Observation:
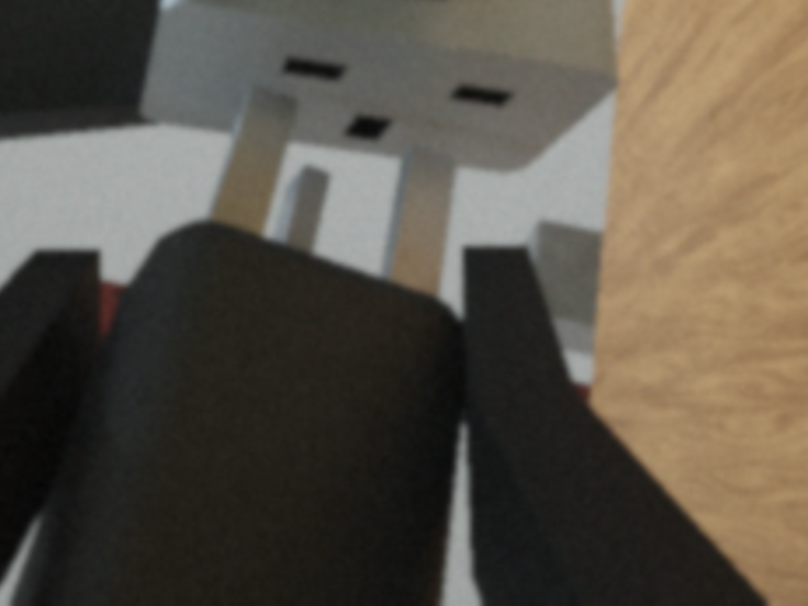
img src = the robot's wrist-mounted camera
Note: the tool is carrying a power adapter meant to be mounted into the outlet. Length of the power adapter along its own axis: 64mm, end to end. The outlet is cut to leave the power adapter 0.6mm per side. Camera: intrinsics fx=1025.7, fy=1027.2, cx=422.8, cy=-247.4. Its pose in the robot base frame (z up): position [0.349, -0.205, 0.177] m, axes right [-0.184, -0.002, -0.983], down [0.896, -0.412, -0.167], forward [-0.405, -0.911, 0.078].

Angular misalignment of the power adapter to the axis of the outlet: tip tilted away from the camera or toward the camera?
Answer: away
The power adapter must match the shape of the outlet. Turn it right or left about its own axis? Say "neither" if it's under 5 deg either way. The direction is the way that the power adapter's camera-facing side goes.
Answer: left
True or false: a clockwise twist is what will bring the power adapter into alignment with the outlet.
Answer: False
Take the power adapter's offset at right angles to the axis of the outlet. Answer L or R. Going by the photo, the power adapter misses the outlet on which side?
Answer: L
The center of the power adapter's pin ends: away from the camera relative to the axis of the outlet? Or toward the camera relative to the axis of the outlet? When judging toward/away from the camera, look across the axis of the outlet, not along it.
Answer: away
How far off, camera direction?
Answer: 6 mm too far from the camera.
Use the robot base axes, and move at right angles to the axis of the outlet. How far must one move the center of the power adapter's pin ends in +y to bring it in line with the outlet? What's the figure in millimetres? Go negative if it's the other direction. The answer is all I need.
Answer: +5
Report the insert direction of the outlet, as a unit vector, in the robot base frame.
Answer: [-0.95, -0.27, 0.13]
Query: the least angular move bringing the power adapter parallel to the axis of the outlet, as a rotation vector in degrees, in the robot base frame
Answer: [-3, 6, -9]
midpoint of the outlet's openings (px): (380, 109)
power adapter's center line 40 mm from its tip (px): (241, 514)
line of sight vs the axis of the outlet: 69.3 deg
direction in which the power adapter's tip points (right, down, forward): [0.15, -0.64, 0.75]
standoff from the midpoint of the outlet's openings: 5 mm
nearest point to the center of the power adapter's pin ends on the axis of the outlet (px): (378, 145)
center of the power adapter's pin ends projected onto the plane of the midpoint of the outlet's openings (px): (331, 120)
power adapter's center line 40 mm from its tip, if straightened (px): (288, 529)
